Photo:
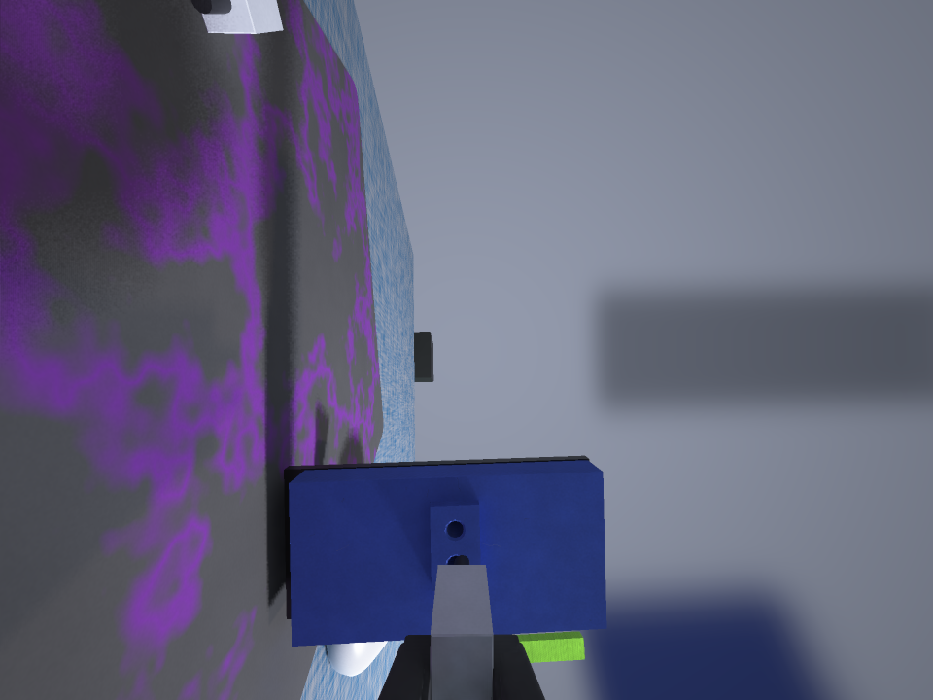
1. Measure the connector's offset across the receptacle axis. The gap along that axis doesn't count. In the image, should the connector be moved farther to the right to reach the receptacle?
No

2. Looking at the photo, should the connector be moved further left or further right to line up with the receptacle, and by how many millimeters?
Further left, 2 mm

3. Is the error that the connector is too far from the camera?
Yes

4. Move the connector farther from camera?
No

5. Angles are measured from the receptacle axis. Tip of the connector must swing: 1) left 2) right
1

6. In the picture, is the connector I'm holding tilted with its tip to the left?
No

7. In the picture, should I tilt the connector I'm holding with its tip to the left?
Yes
